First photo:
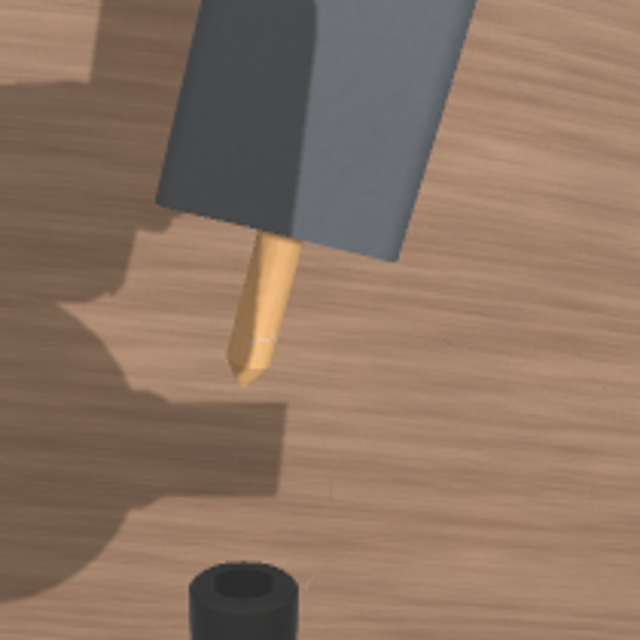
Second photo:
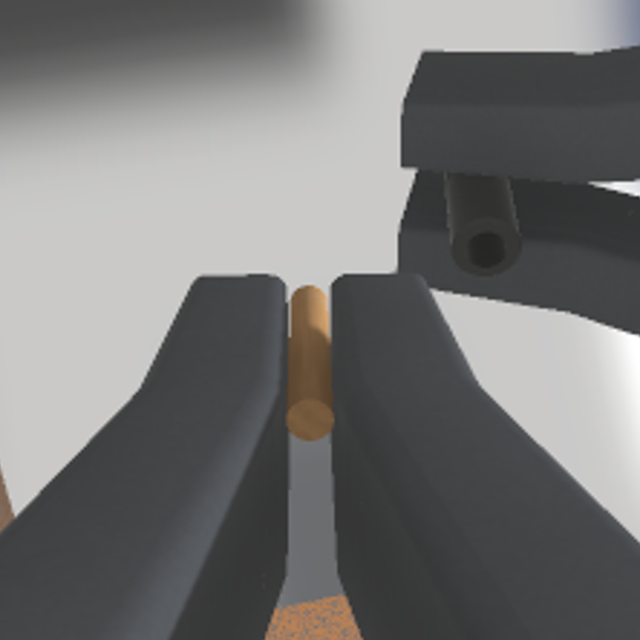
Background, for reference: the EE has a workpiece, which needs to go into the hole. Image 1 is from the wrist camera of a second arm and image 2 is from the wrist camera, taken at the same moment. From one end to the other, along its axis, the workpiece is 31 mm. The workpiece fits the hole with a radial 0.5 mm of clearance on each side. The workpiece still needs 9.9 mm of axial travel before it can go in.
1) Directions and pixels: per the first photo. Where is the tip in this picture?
(242, 384)
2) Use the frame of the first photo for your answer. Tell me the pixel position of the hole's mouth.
(243, 583)
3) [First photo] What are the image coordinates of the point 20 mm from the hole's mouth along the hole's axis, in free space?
(243, 338)
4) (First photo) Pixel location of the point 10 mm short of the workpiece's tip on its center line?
(268, 284)
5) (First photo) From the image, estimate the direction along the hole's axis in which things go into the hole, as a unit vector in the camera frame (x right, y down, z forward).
[0.00, 0.93, 0.38]
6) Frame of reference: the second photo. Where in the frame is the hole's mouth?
(486, 250)
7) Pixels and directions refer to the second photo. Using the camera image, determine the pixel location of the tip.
(308, 294)
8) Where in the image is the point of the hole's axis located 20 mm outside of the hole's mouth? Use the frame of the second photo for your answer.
(500, 349)
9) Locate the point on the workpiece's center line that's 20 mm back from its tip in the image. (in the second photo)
(309, 367)
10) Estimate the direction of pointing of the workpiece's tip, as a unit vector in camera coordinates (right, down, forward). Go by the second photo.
[-0.02, -0.22, 0.97]
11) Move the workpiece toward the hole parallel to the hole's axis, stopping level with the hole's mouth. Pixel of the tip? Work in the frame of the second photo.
(313, 248)
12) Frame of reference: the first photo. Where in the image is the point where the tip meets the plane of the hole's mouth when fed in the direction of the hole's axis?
(242, 483)
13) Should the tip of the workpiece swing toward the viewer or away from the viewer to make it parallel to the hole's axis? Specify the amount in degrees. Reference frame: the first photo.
4 degrees toward
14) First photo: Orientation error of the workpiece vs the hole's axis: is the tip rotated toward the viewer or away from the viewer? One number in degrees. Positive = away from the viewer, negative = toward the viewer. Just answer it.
4
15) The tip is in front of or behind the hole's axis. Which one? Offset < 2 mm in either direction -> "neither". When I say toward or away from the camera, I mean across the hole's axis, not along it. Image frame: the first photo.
Behind
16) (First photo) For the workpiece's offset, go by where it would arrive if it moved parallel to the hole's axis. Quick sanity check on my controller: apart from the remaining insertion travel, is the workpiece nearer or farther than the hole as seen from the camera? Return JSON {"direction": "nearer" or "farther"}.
{"direction": "farther"}
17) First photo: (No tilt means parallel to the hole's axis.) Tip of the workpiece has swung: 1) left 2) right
1
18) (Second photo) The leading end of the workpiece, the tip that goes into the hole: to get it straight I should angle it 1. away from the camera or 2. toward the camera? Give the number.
2
